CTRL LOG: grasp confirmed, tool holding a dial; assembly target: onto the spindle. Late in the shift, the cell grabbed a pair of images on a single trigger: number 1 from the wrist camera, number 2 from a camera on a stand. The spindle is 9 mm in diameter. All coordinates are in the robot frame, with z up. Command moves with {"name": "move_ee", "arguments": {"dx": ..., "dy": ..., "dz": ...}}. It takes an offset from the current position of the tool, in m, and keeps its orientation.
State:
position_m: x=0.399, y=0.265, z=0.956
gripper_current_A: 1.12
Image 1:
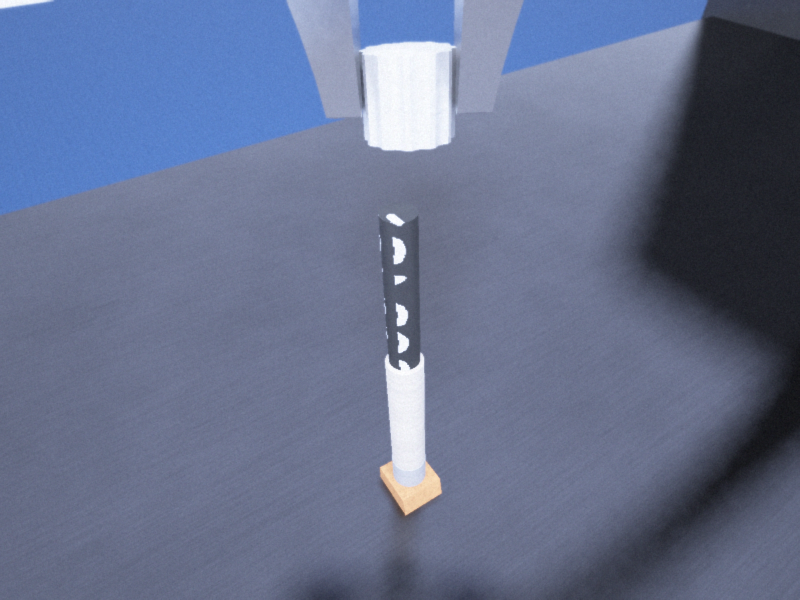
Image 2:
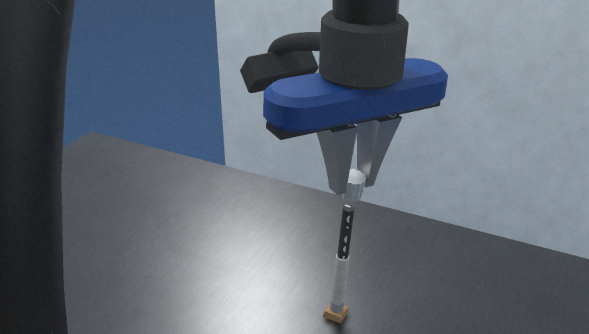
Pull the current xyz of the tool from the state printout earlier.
x=0.399, y=0.265, z=0.956

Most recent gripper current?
1.12 A
